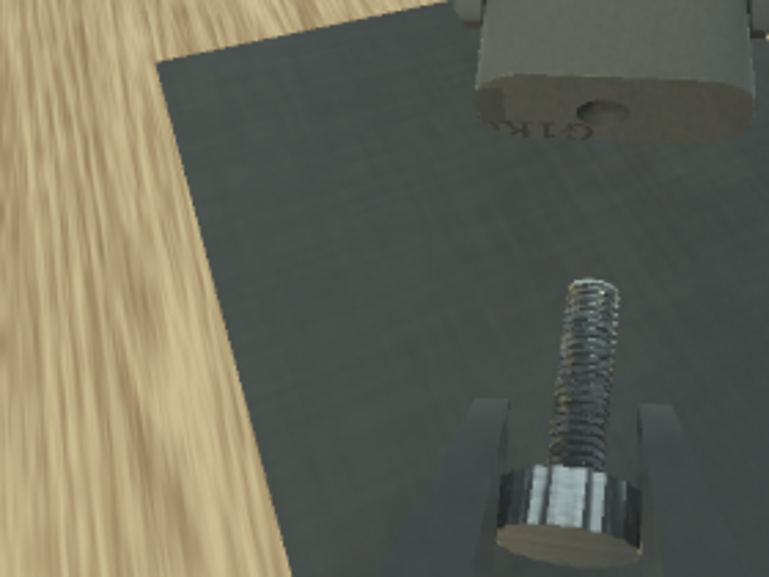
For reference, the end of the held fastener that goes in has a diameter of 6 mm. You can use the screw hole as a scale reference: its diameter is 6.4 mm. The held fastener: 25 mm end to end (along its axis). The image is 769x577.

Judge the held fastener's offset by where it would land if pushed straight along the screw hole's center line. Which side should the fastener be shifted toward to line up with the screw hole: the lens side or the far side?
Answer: the lens side
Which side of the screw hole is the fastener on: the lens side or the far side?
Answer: the far side
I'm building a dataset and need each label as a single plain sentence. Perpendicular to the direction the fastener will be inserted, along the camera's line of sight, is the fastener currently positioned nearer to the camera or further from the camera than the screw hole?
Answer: It is positioned further from the camera.
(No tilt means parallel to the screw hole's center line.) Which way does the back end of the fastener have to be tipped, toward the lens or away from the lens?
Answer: Away from the lens
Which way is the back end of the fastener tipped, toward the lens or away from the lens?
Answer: Toward the lens
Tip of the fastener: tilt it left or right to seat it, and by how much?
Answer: Left by 5°
